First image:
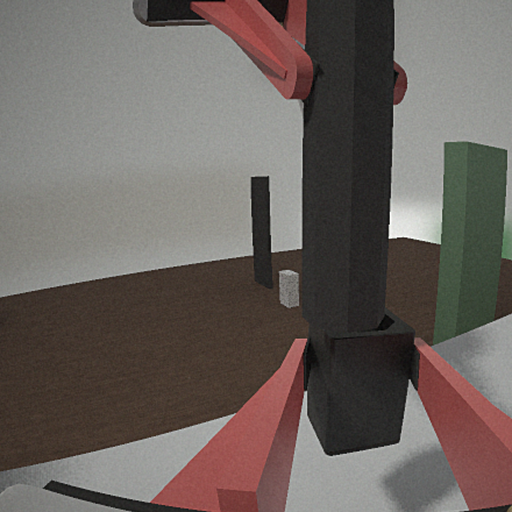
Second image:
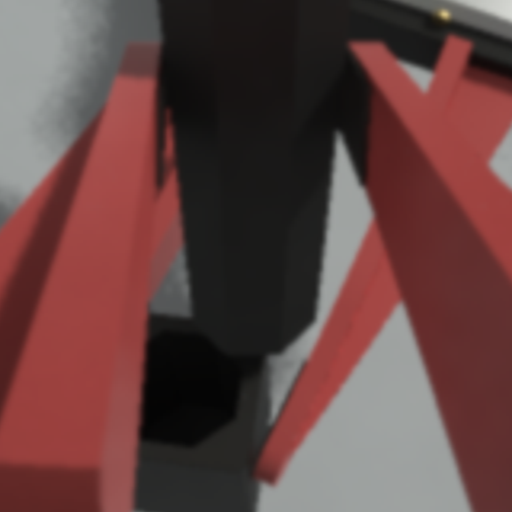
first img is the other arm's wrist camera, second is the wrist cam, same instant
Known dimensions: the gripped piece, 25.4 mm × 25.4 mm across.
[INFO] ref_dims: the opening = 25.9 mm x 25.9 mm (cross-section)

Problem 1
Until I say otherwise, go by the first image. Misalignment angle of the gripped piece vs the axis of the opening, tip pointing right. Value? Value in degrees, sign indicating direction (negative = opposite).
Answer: +1
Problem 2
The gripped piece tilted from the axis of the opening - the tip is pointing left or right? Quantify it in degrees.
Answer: 1° right
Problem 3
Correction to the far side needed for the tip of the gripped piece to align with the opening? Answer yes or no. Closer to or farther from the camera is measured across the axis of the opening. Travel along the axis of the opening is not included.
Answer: yes
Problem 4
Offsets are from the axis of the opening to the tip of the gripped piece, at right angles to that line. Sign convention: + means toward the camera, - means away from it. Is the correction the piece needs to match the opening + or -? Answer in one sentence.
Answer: The correction is -.
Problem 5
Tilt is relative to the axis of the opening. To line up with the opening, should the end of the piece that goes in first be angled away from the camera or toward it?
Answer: toward
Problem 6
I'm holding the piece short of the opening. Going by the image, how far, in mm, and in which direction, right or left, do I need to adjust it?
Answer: 5.9 mm, right
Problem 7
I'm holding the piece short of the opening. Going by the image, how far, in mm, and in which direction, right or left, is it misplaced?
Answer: 5.9 mm, left
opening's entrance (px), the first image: [359, 319]
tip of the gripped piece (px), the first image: [343, 316]
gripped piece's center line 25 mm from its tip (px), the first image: [345, 242]
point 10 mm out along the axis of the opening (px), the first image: [361, 294]
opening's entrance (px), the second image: [178, 387]
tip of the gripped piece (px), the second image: [254, 300]
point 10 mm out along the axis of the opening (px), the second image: [173, 370]
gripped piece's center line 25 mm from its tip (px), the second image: [254, 243]
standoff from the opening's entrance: 8.5 mm
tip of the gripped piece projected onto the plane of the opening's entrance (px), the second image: [255, 316]
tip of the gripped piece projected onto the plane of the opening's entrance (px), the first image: [342, 340]
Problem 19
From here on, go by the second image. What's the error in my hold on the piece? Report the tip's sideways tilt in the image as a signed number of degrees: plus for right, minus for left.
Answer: -2°
